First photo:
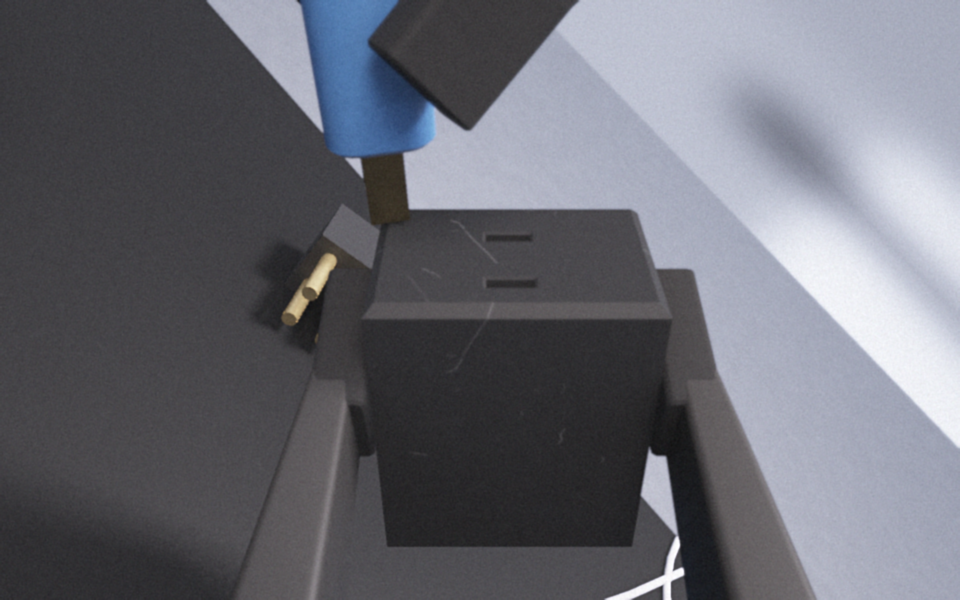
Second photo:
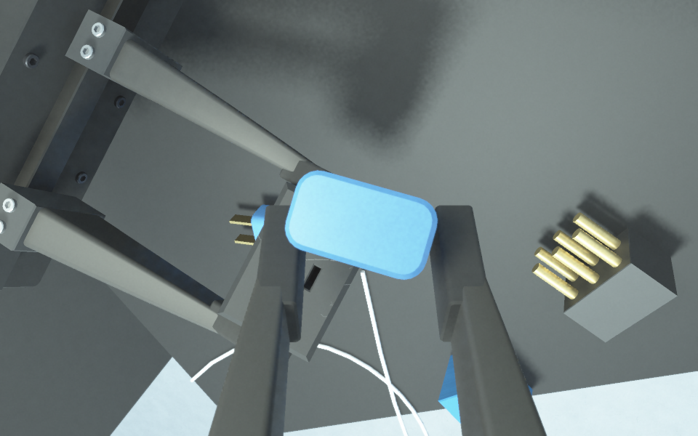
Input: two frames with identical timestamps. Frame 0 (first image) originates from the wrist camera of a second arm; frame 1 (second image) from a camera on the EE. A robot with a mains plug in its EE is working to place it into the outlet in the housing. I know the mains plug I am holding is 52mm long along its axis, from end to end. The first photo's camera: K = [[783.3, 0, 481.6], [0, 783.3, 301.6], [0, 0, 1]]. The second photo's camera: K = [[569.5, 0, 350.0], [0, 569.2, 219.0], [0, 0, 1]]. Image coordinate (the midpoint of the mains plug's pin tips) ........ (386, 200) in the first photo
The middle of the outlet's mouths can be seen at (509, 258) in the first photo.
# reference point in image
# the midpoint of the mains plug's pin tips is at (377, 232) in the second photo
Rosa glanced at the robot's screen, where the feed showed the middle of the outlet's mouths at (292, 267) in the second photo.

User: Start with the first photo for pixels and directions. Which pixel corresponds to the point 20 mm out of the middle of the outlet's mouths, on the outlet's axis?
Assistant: (512, 133)
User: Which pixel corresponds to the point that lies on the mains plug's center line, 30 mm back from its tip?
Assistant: (363, 22)
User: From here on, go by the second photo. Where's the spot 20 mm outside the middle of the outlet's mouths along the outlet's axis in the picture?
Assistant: (281, 275)
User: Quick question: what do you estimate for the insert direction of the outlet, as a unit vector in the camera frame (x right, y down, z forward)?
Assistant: [0.04, -0.02, 1.00]
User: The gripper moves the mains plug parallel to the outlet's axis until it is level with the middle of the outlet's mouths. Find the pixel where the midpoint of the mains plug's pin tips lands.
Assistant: (377, 232)
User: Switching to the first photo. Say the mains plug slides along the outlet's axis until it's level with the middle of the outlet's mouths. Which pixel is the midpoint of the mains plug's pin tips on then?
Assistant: (386, 204)
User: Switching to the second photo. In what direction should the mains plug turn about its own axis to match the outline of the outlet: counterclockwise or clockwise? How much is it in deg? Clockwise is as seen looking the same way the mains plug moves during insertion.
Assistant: clockwise, 11.7°
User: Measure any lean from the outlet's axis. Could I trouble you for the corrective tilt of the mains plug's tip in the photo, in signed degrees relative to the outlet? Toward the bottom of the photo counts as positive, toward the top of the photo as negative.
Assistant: -3.9°
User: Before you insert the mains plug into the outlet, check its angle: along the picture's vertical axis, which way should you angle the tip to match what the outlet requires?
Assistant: Up
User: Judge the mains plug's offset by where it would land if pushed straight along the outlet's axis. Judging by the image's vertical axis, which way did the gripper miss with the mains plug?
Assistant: Up
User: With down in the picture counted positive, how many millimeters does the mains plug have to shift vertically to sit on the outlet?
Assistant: 10 mm
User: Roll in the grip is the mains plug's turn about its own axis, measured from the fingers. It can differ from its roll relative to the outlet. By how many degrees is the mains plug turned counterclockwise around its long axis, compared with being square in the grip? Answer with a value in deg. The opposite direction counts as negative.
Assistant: -16.5
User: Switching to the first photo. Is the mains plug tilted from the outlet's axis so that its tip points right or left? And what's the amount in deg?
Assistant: right, 1.7°
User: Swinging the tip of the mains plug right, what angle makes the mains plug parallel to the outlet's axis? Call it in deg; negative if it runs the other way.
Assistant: -1.7
